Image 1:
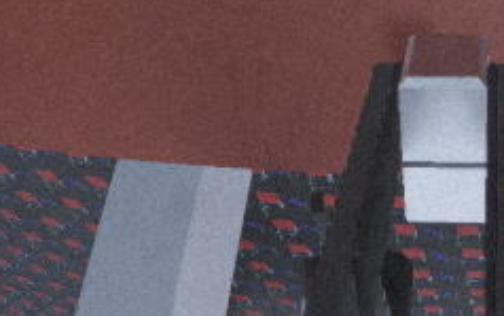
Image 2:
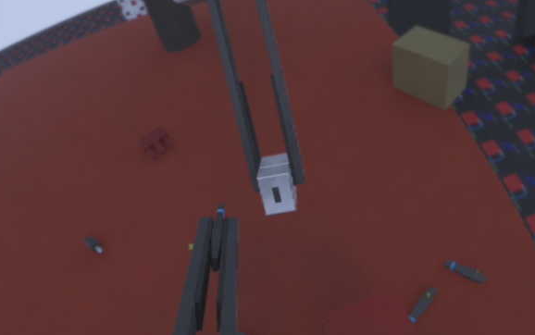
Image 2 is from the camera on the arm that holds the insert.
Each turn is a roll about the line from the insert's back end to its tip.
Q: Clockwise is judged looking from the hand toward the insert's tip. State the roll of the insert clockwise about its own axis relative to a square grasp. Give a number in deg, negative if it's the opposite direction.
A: 0.0

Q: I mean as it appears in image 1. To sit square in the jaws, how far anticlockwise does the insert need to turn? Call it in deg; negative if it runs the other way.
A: 0.0
